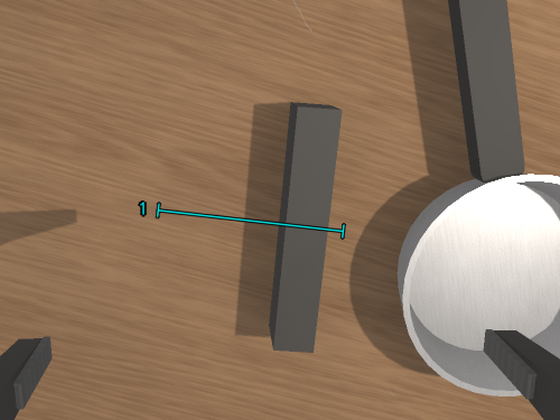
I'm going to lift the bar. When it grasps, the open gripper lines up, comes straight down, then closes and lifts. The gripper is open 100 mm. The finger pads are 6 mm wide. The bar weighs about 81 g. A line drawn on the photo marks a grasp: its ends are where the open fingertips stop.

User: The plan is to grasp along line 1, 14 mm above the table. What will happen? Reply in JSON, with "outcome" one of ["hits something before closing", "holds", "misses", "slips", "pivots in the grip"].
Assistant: {"outcome": "holds"}
